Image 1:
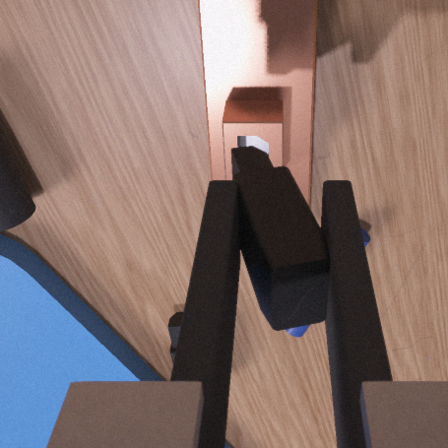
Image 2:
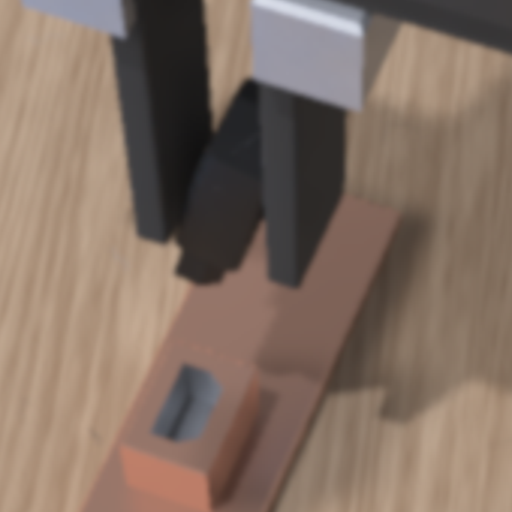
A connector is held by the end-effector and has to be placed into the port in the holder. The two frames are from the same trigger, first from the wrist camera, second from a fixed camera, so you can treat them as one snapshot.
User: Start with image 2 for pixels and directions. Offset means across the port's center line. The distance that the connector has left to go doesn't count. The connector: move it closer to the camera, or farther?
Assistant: Closer
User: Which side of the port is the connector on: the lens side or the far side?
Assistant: the far side
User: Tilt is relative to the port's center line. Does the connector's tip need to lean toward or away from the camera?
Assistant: It needs to lean toward the camera.
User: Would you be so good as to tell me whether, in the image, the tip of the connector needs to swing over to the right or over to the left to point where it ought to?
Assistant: It needs to swing 12° over to the right.
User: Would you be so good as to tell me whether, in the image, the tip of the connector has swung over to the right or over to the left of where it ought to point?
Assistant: It has swung 12° over to the left.
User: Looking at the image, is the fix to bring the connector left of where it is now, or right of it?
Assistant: The fix is to bring it left.
